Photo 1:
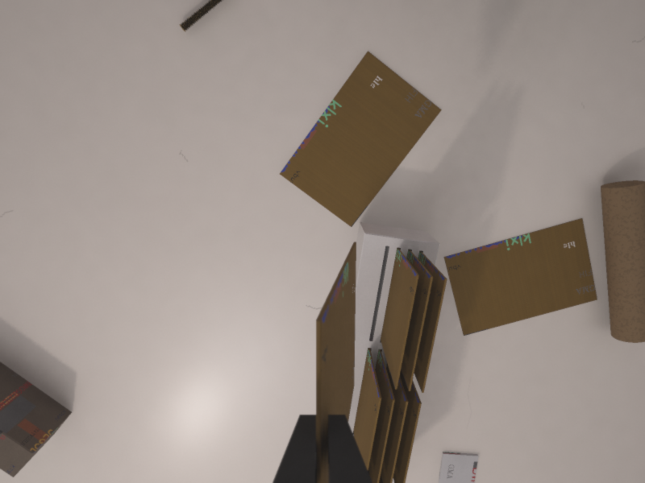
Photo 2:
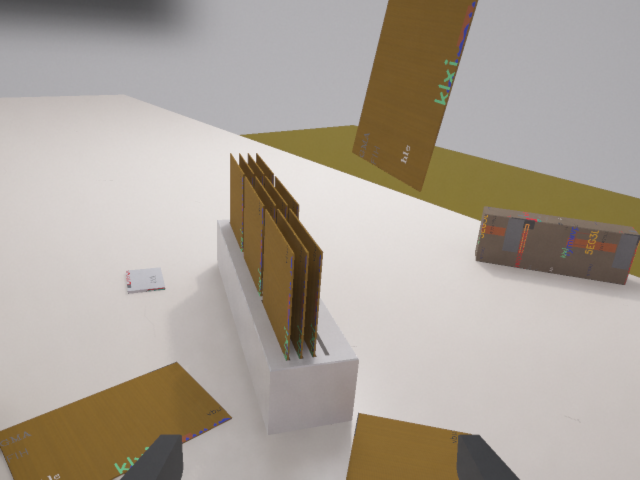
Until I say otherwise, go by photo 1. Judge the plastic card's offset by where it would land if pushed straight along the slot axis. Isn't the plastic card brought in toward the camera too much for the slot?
Yes
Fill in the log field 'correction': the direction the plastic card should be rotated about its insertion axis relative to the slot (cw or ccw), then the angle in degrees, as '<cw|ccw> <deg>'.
cw 8
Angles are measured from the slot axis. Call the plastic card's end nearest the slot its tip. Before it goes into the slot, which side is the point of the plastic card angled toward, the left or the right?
It's angled toward the right.
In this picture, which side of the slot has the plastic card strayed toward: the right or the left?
It has strayed toward the left.
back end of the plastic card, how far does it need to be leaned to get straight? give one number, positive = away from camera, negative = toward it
+5°
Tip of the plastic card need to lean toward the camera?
Yes
